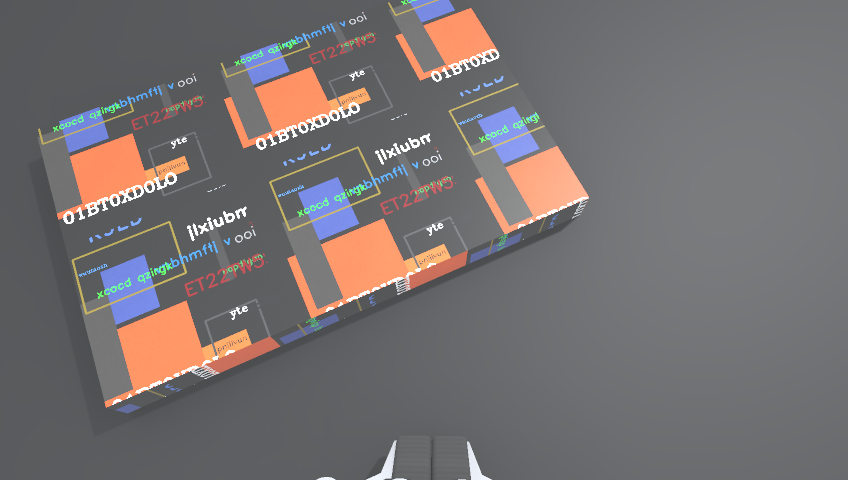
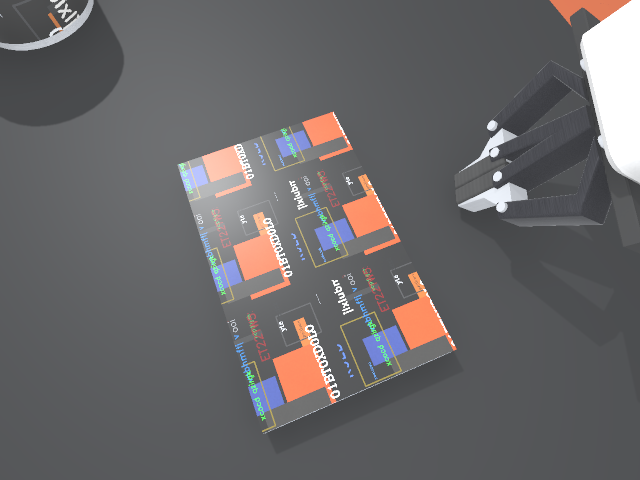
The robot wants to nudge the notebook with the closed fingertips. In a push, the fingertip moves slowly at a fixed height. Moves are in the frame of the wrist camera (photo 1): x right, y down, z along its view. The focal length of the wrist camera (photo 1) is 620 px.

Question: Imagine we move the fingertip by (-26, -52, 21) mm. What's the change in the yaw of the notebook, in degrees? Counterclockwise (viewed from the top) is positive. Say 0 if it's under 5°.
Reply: 0
